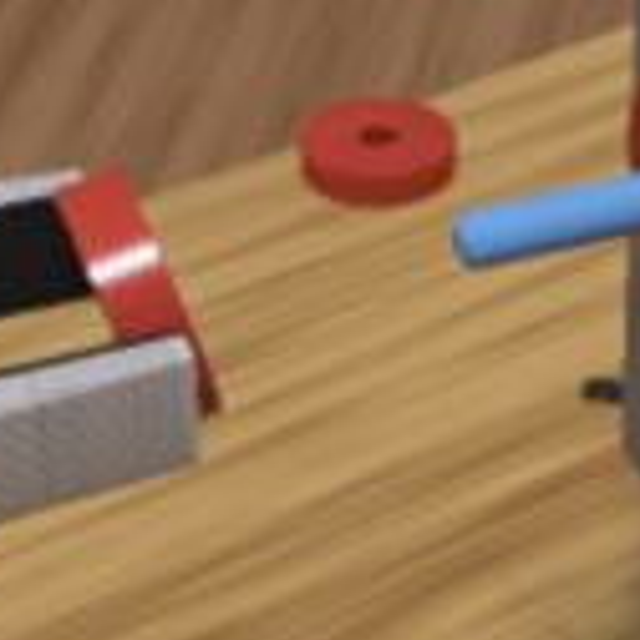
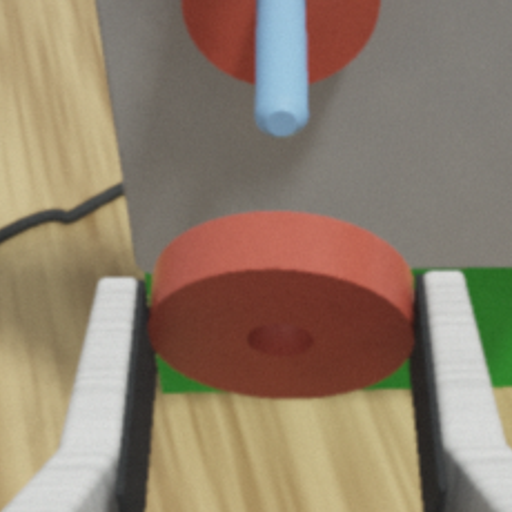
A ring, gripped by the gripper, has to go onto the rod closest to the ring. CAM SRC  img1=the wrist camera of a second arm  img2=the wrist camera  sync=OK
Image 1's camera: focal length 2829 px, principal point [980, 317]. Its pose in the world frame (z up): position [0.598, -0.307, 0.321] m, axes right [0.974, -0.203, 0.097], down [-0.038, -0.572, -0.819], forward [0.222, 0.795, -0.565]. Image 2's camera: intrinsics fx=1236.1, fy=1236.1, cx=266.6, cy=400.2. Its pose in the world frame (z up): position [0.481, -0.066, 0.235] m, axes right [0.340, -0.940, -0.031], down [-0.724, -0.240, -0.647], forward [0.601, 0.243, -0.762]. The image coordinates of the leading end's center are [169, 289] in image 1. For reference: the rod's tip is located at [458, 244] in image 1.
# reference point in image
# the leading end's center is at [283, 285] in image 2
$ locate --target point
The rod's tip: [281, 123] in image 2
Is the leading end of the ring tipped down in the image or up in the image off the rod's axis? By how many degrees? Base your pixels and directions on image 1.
Up, 9.4 degrees
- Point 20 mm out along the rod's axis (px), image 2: [282, 218]
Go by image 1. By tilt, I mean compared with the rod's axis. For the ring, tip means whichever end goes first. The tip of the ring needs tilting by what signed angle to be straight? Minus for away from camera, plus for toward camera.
-10.6°
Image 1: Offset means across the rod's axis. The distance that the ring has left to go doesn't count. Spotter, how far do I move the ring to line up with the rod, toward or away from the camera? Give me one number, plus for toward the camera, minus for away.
-1.8 mm
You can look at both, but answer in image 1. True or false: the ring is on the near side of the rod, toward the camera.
True
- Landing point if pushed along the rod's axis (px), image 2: [281, 105]
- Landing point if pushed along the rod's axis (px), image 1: [458, 224]
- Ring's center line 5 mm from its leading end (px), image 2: [281, 321]
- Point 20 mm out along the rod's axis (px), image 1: [299, 280]
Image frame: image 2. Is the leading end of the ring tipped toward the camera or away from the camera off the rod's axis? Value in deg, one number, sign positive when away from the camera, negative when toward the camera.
-13.9
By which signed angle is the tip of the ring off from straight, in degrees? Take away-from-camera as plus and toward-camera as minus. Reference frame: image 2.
-13.9°
